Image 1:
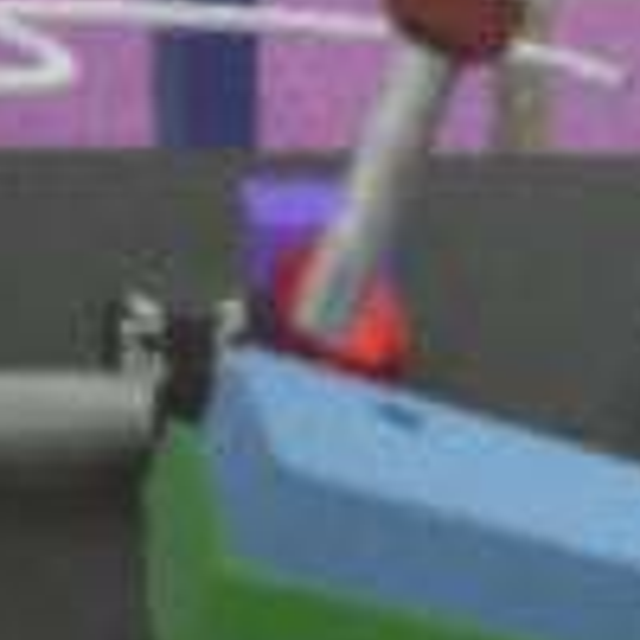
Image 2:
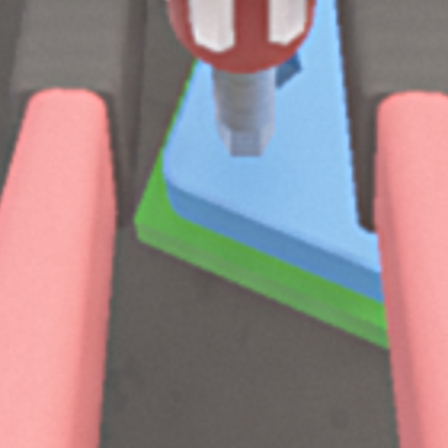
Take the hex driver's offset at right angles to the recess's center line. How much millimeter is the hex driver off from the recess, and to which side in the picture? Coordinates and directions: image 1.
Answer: 12.2 mm to the left
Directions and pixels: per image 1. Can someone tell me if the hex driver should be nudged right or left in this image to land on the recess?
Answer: It should be nudged right.
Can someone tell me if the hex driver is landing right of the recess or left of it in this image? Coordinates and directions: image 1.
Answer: It's landing left of it.
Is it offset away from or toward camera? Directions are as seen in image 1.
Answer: Toward
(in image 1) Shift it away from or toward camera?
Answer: Away
